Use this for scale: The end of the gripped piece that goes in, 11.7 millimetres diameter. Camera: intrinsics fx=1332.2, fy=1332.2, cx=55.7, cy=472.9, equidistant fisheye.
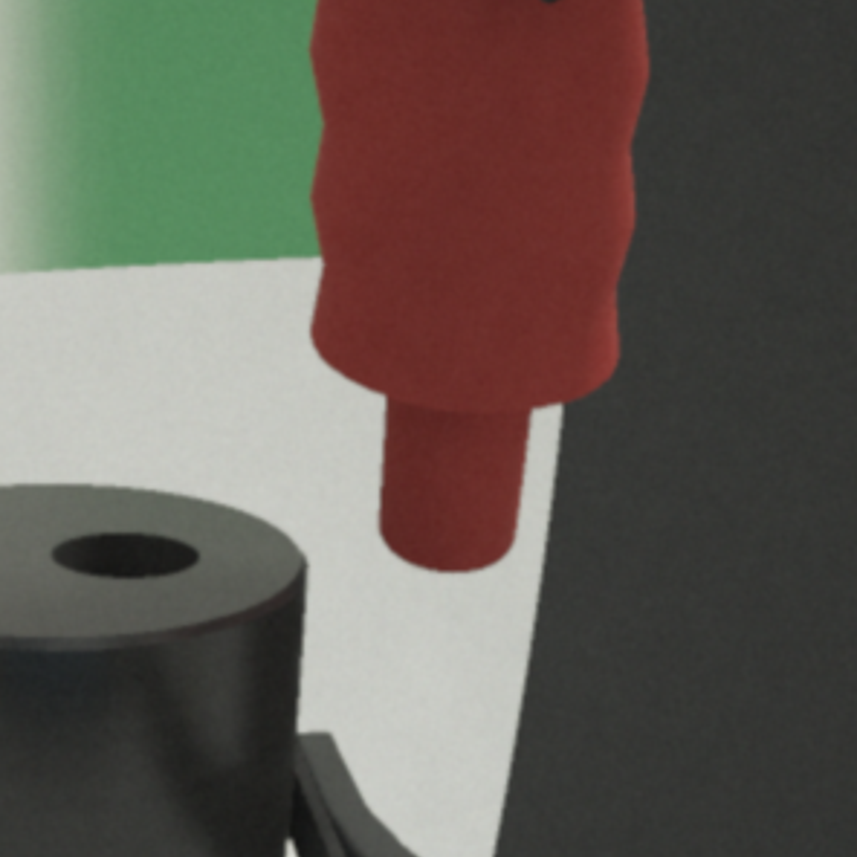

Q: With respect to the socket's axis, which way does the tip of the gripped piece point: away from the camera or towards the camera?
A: Away

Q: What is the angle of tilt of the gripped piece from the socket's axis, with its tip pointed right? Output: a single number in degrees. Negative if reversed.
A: 1
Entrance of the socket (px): x=125, y=554
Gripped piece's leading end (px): x=446, y=533
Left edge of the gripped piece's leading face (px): x=380, y=531
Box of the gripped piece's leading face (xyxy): [380, 496, 511, 573]
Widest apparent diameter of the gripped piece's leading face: 132 px
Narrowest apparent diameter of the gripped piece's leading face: 76 px
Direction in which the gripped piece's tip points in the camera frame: [0.08, 0.84, 0.54]
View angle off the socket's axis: 72°
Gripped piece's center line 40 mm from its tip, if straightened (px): x=471, y=41
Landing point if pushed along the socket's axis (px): x=443, y=567
